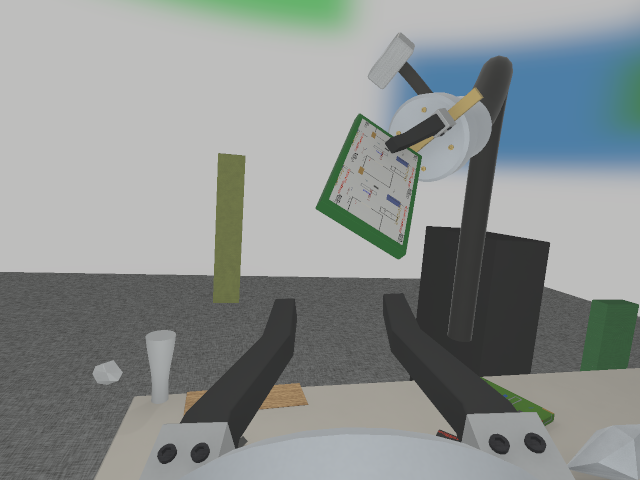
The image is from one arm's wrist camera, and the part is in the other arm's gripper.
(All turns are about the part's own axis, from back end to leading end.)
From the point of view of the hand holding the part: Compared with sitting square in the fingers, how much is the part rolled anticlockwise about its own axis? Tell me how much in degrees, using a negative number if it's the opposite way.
-6
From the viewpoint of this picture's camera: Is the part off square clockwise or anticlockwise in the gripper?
Anticlockwise
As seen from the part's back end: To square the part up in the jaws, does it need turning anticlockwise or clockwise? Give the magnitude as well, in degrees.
6 degrees anticlockwise
